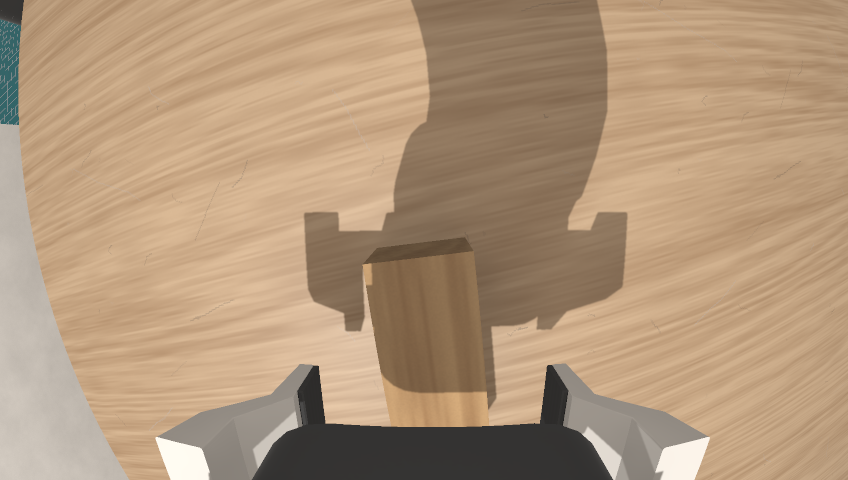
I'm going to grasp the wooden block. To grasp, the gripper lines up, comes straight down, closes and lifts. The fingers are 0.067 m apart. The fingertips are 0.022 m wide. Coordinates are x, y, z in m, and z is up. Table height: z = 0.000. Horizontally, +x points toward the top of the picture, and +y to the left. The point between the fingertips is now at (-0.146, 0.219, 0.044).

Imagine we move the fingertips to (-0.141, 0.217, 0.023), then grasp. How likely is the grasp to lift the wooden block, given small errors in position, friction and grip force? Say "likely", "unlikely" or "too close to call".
likely

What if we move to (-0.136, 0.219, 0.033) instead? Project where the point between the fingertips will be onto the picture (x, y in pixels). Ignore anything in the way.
(433, 352)

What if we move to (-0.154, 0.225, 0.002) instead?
(416, 362)
